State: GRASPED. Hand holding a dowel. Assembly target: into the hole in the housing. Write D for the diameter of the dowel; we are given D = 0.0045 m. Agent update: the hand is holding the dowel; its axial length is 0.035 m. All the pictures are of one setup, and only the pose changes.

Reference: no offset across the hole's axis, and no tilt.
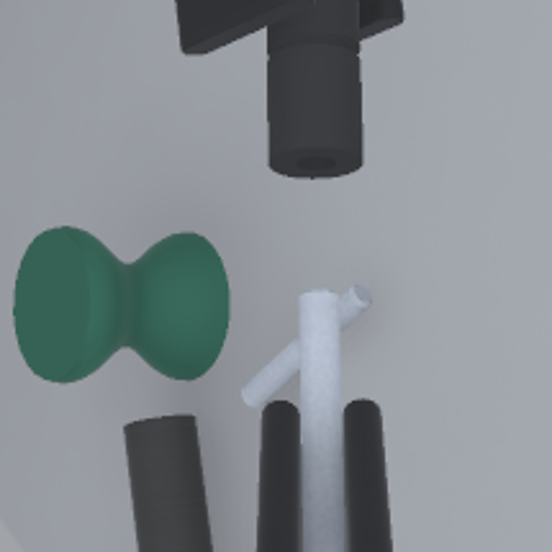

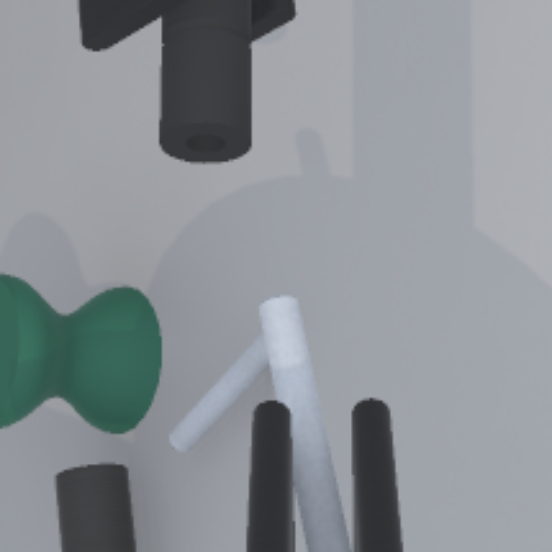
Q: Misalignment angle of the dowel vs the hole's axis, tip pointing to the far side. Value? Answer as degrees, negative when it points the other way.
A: +1

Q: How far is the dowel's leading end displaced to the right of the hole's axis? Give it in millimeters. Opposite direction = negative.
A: +8.1
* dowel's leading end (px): (277, 299)
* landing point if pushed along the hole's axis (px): (275, 140)
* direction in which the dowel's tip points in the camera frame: [-0.19, -0.88, 0.43]

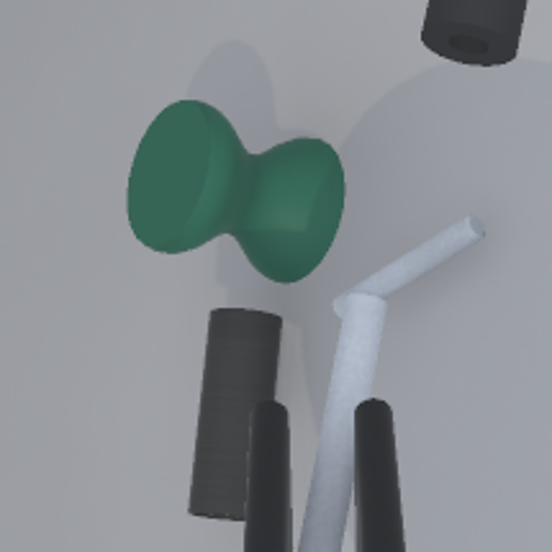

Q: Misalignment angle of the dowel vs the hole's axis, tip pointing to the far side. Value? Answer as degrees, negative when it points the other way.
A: +1

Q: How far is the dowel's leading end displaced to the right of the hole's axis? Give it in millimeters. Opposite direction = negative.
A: -5.1
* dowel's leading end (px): (368, 294)
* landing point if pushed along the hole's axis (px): (418, 62)
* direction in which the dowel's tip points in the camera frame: [0.20, -0.92, 0.33]

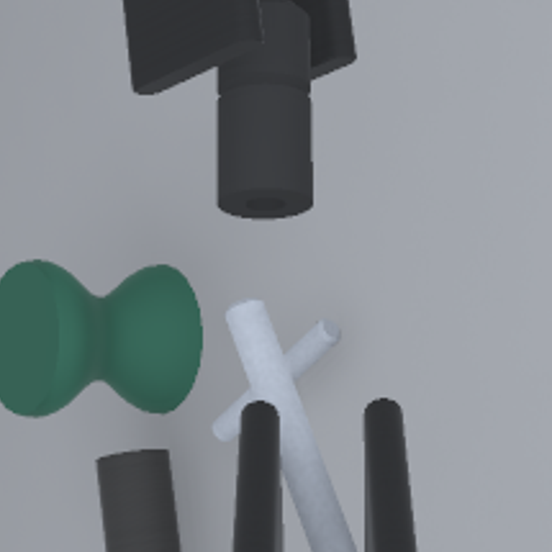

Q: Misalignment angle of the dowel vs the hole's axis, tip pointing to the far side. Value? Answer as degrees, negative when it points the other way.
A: +1

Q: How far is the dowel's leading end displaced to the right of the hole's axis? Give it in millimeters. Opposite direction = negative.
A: -2.7
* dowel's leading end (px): (242, 303)
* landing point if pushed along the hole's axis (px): (241, 205)
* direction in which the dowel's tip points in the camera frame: [-0.35, -0.88, 0.32]

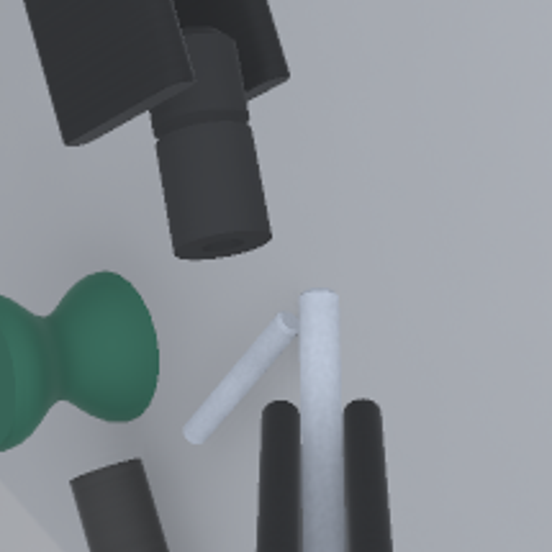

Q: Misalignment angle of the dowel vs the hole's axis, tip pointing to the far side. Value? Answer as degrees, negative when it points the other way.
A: +3

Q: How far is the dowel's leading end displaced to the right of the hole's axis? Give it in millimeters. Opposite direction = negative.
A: +9.3
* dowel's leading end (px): (318, 291)
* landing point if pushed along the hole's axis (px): (308, 239)
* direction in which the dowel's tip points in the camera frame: [-0.02, -0.95, 0.32]
